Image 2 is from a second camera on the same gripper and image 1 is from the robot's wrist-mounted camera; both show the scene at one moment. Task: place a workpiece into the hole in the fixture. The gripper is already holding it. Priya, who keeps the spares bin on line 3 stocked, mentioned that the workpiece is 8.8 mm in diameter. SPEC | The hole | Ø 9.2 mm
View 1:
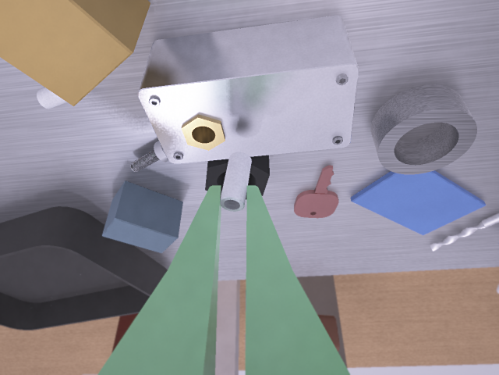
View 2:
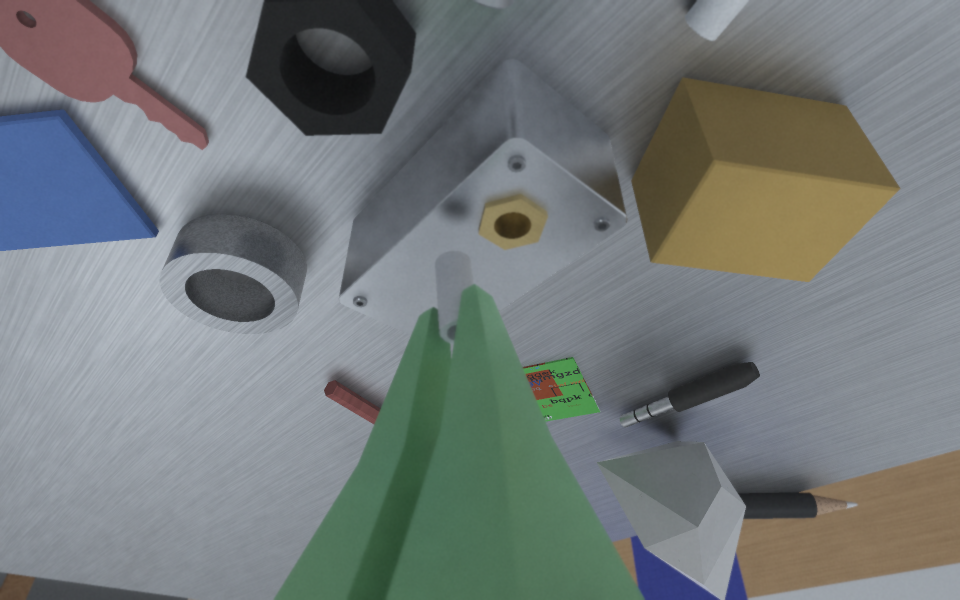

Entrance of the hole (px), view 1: (203, 135)
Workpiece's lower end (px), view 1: (240, 159)
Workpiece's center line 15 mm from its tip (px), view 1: (234, 190)
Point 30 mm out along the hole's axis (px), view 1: (196, 197)
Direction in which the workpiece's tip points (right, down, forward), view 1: [0.12, -0.78, 0.62]
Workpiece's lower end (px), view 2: (453, 264)
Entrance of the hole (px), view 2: (512, 225)
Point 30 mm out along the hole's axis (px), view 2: (517, 325)
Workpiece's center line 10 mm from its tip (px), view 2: (456, 294)
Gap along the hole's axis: 8 mm
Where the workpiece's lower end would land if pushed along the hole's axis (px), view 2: (454, 240)
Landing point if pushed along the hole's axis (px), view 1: (240, 145)

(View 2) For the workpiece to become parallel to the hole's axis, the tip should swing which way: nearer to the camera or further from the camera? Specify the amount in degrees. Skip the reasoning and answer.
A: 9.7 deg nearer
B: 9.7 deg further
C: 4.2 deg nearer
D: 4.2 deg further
C

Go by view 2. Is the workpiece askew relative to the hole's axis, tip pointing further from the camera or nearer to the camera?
Further

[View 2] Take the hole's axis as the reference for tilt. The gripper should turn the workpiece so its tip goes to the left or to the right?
So the tip goes to the right.

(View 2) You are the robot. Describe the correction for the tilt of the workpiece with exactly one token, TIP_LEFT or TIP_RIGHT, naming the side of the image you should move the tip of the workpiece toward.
TIP_RIGHT

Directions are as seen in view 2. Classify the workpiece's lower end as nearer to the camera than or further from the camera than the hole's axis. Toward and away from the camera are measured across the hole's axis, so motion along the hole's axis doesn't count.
Further

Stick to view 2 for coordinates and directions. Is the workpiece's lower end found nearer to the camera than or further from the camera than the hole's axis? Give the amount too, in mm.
5 mm further
